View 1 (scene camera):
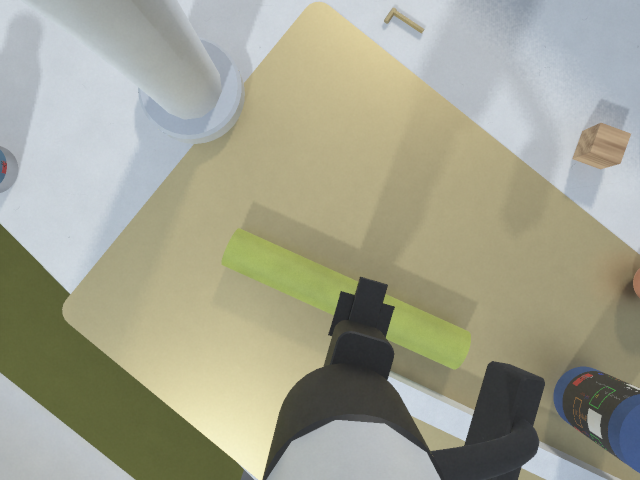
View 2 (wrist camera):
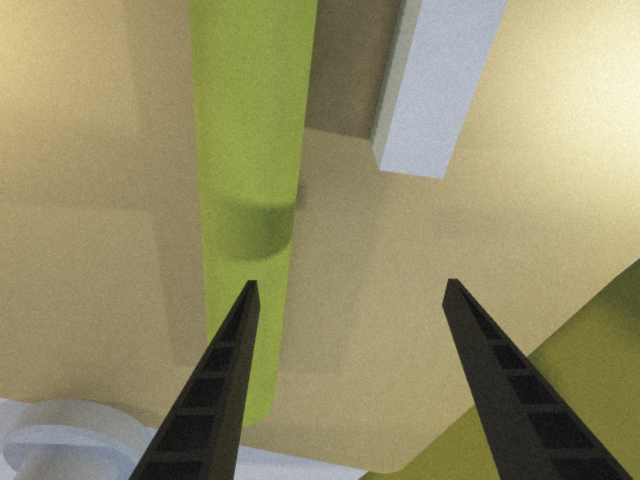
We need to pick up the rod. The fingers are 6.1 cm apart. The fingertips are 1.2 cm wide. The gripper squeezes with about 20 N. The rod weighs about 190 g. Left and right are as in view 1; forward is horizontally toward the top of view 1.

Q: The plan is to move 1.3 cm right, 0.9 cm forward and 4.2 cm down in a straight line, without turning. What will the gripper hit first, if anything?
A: The rod
